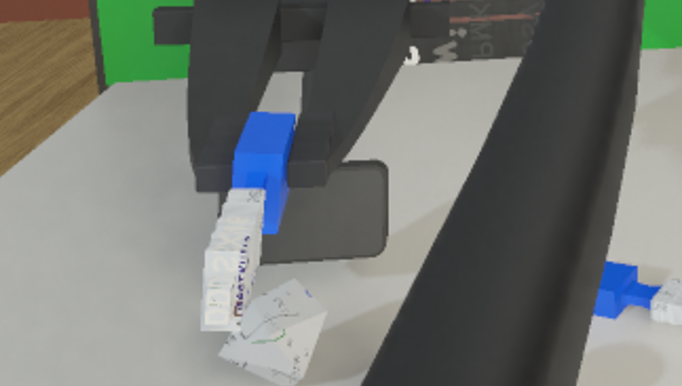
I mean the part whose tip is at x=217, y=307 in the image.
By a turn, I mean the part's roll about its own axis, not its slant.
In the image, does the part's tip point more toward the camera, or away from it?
Toward
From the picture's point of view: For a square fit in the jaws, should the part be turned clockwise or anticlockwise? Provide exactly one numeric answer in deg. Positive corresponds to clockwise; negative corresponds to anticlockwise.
-6
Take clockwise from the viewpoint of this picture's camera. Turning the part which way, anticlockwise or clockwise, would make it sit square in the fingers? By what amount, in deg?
Anticlockwise, 6°
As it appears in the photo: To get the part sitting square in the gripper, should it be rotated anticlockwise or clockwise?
Anticlockwise
